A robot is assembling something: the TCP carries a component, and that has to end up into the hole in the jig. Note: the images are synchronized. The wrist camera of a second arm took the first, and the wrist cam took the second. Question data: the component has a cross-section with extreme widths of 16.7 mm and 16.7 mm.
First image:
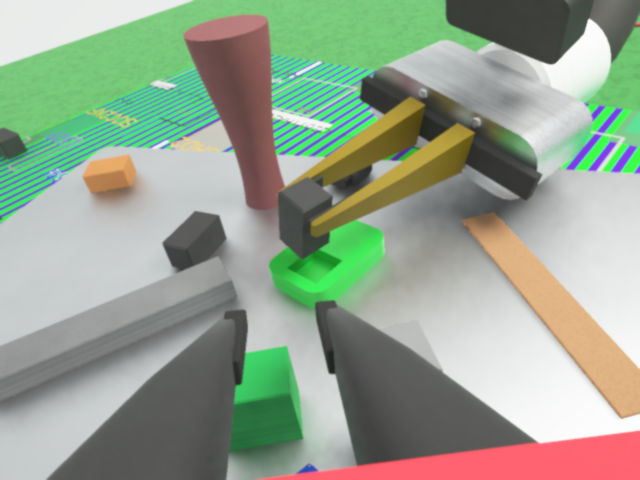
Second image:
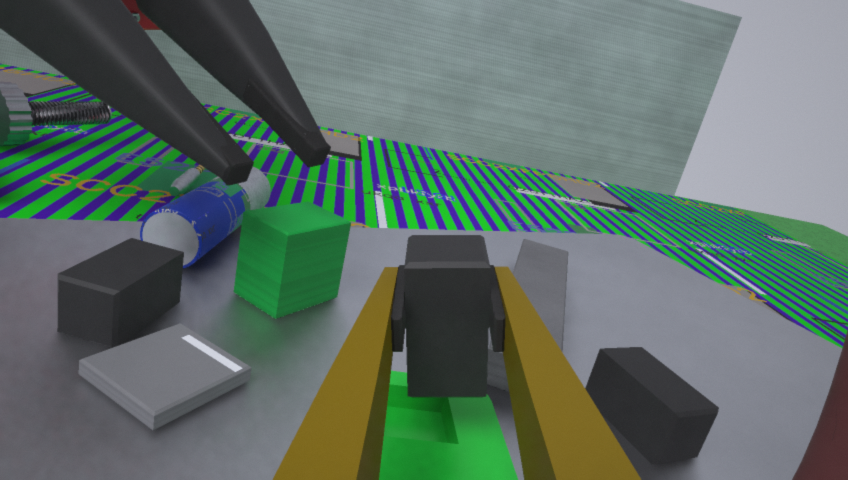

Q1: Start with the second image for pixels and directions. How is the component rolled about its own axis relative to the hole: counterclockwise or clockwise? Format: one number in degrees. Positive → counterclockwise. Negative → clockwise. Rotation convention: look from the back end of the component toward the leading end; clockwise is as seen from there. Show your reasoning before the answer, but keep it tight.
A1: Across its leading end, its midline runs from (413, 377) to (479, 377)
Matched to the hole, that would run from (413, 379) to (478, 375)
So it's rolled about 7° clockwise
=> -7
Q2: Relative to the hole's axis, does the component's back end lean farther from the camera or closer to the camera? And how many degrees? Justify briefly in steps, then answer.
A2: If it were straight, the component would be seen about 58° from end-on
It's seen about 56° from end-on
Its back end leans 58 - 56 = 2° closer to the camera, so its leading end points farther from the camera
=> closer, 2°
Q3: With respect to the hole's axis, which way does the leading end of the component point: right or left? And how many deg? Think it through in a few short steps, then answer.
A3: Leading end at (446, 377)
30 mm back along its center line: (446, 254)
If it were straight, that would be at (479, 256)
The difference has a component of 32.3 px left
At about 4.84 px/mm, that's 32.3 / 4.84 = 6.7 mm
Its back end leans asin(6.7 / 30) = 13° that way, so its leading end points right
=> right, 13°
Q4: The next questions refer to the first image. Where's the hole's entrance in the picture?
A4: (314, 264)
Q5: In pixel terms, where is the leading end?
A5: (304, 242)
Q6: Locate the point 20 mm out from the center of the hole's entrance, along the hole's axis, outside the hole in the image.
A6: (308, 231)
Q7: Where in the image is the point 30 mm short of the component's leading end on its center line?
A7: (305, 195)
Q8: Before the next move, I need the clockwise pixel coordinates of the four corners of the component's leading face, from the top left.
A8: (282, 240), (306, 226), (326, 243), (302, 259)
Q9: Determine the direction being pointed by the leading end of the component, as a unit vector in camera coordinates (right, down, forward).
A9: [-0.03, 0.67, 0.74]
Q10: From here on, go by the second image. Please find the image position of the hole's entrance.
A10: (412, 411)
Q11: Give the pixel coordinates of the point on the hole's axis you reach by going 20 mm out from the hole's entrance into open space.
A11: (431, 336)
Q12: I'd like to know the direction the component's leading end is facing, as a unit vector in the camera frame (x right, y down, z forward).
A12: [0.01, 0.93, 0.36]
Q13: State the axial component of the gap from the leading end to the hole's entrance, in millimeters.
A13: 10.7 mm
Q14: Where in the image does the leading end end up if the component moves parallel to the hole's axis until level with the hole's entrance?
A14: (435, 416)
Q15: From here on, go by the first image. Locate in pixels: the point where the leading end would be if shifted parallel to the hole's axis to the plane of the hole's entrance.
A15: (307, 259)
